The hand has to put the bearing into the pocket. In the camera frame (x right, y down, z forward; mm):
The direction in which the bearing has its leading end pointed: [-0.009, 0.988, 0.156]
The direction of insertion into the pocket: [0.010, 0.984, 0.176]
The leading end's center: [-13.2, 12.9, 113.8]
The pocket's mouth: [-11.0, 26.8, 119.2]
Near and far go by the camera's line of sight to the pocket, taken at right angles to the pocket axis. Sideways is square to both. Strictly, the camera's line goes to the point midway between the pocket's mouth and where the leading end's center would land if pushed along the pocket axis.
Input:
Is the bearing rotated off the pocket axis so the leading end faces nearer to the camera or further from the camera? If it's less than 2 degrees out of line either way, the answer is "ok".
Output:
ok

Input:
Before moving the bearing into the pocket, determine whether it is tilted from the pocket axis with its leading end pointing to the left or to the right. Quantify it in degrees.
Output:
1 degree left

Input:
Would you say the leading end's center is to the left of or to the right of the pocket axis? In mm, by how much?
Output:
2 mm left

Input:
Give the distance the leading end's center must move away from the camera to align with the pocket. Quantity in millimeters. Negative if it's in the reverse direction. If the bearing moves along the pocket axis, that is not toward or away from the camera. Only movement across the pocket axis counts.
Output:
3
